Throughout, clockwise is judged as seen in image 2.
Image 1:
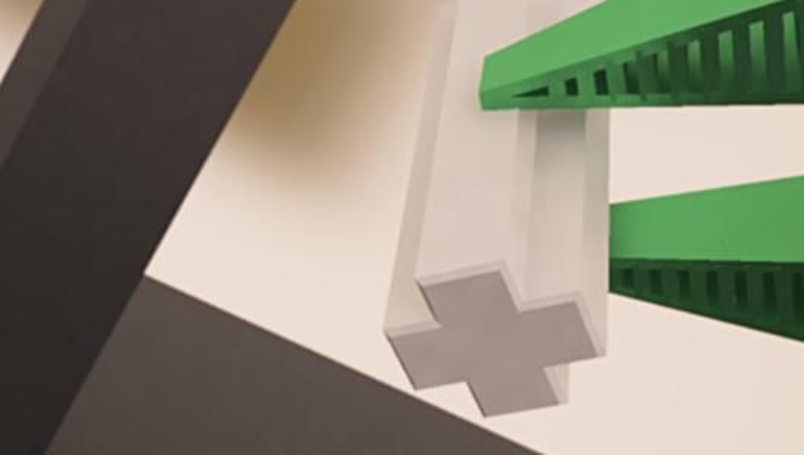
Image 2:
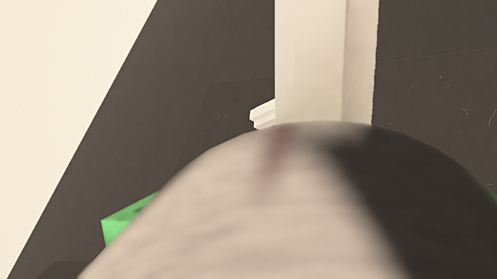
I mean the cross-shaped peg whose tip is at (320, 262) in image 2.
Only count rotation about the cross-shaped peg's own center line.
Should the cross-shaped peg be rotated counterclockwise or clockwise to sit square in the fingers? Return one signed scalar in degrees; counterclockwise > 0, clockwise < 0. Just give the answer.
10
